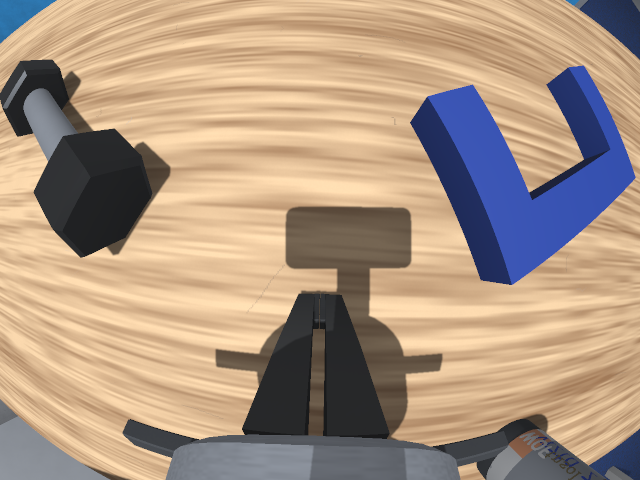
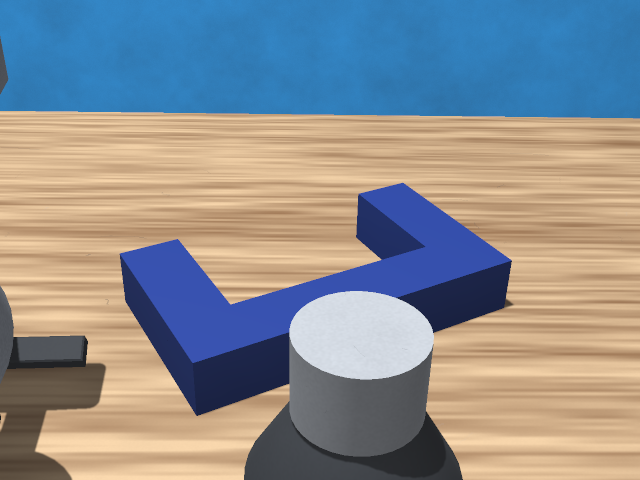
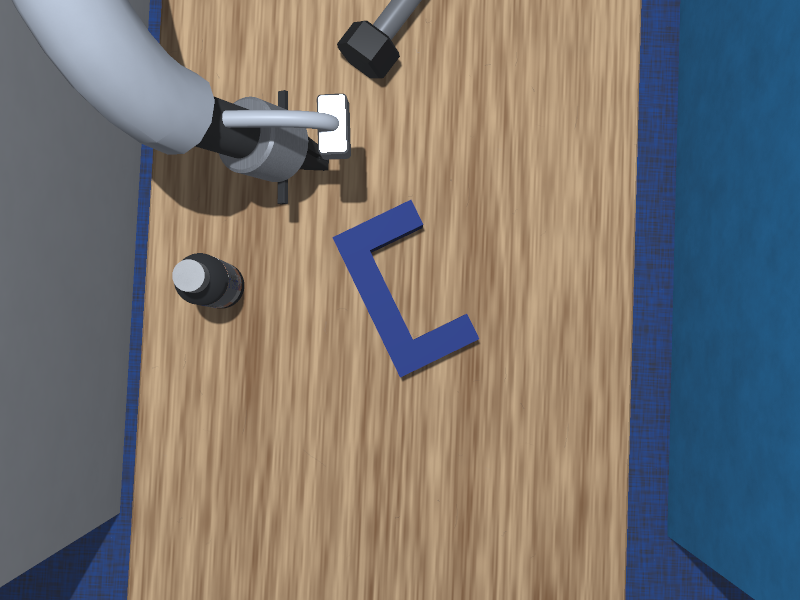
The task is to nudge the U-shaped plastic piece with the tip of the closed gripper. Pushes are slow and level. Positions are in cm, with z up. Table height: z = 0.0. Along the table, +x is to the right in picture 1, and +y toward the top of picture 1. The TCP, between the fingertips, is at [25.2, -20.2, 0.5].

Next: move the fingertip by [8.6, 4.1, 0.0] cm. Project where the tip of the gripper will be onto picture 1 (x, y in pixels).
[492, 207]

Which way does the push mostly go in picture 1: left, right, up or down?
right

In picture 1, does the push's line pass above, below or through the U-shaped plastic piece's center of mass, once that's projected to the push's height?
Through it

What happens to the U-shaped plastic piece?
It slides along with almost no turn.
